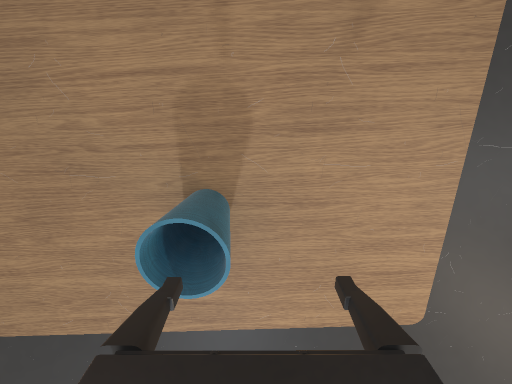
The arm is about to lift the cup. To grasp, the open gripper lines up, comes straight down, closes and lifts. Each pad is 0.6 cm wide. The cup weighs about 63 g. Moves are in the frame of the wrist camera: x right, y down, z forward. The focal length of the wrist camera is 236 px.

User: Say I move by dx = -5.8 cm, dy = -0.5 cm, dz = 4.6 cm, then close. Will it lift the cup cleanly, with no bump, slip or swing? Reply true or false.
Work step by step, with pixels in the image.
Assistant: Open fingertips: (127, 254) and (243, 254)
Their height above the table: 8.7 cm
Way in: clear.
The fingers overlap it by 0.8 cm from their tips.
Width at the pads: 7.2 cm
Once gripped, the pads press on it head-on.
Weight: about 63 g
Center of mass: (198, 229), 0.6 cm horizontally from the middle of where it's gripped
The pads can hold that.
Answer: true

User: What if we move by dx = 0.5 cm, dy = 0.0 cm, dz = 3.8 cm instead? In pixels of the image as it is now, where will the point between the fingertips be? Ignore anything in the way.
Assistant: (264, 263)

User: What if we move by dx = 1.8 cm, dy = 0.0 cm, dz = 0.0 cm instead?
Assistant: (288, 282)
